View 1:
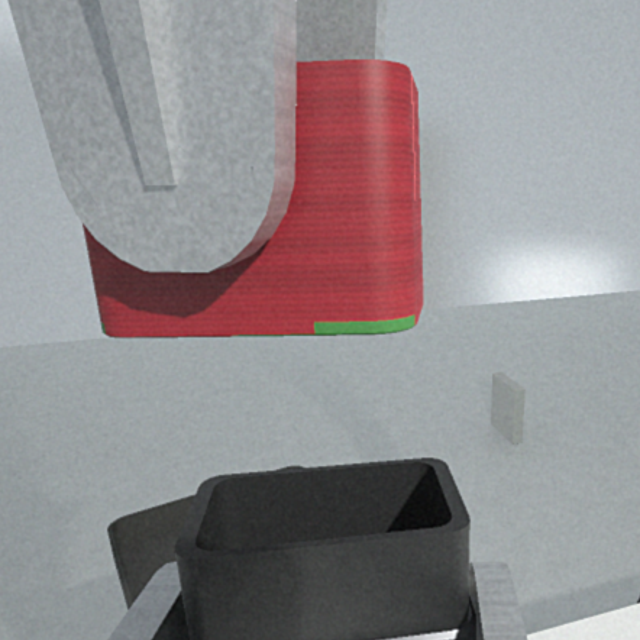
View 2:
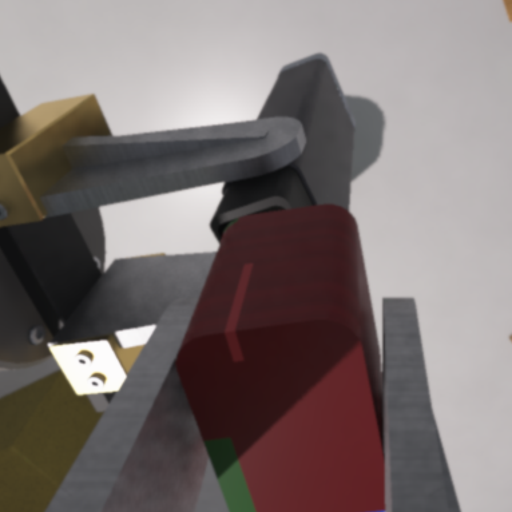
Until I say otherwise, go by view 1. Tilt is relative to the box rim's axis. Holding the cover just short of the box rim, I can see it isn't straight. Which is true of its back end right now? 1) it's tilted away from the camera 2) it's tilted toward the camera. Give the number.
1
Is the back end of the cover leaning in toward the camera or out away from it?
away
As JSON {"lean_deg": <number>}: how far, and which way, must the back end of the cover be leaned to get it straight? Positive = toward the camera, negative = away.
{"lean_deg": 2}
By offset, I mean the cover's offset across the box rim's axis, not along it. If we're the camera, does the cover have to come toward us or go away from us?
toward us
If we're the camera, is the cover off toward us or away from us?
away from us
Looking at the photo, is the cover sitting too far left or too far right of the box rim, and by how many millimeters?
Too far left, 4.3 mm
